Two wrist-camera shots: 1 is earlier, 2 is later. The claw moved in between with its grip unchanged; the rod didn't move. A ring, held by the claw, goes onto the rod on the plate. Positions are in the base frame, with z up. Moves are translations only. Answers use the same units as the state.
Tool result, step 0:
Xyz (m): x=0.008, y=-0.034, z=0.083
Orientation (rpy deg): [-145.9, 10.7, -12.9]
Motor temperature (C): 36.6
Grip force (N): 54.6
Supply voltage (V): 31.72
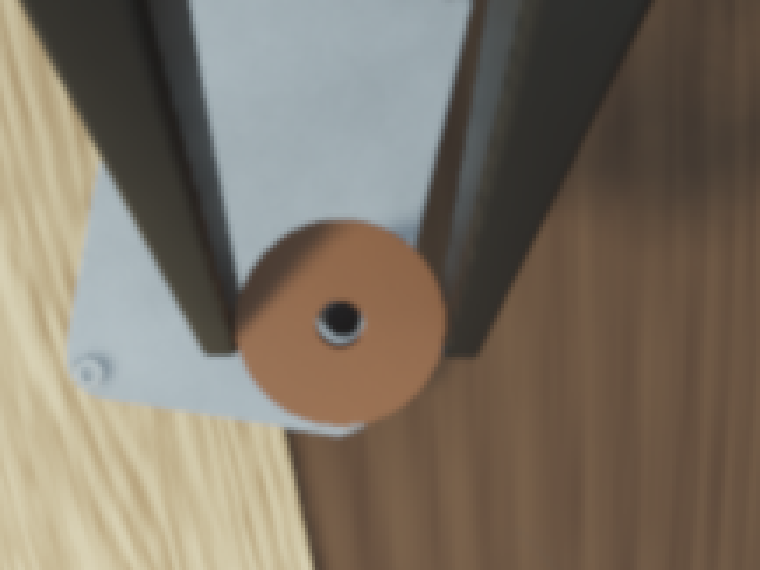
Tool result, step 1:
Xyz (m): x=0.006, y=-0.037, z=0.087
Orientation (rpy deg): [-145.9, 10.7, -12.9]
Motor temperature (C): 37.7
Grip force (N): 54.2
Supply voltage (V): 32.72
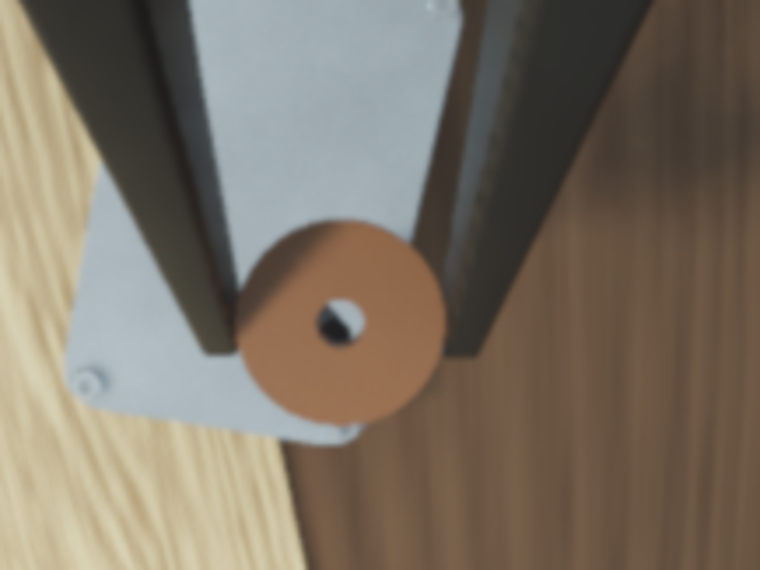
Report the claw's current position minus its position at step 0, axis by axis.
x=-0.002, y=-0.003, z=0.004
